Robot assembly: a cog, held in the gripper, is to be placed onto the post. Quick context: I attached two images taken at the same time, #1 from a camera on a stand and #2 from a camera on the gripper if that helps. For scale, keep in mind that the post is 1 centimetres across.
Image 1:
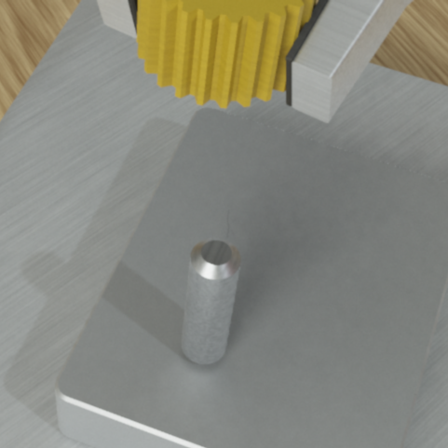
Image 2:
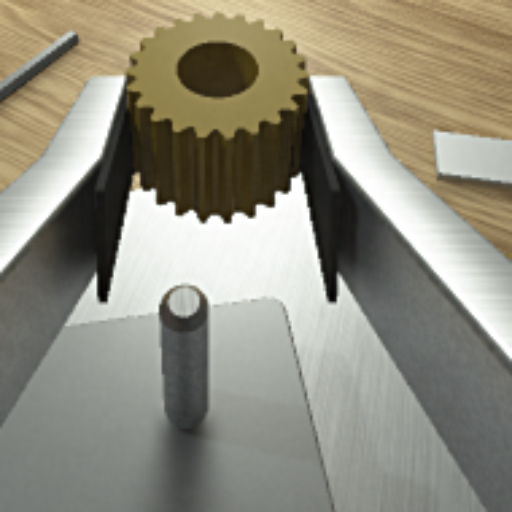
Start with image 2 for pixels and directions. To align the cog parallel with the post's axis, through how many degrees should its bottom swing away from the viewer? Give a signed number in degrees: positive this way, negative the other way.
-1

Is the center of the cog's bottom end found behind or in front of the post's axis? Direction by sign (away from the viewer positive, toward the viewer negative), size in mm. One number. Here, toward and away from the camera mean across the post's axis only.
-6

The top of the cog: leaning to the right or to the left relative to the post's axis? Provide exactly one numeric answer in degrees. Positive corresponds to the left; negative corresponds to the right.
0
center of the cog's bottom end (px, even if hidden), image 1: [220, 47]
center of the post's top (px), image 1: [216, 252]
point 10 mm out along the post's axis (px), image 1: [220, 221]
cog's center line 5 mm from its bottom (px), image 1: [223, 24]
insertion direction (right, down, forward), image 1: [-0.06, 0.59, 0.81]
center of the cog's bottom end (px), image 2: [216, 150]
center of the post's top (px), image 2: [184, 301]
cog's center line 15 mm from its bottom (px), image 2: [217, 79]
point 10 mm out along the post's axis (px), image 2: [183, 268]
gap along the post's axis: 47 mm
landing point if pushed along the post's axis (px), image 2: [215, 328]
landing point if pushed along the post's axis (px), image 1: [201, 220]

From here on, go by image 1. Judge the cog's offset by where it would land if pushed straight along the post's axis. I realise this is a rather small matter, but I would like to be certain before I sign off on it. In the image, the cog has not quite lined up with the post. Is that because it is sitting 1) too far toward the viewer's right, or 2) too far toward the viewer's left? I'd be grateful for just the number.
2

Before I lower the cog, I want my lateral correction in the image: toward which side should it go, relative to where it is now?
The right.

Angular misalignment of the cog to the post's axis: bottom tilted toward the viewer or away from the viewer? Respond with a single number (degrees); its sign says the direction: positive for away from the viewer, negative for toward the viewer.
-1
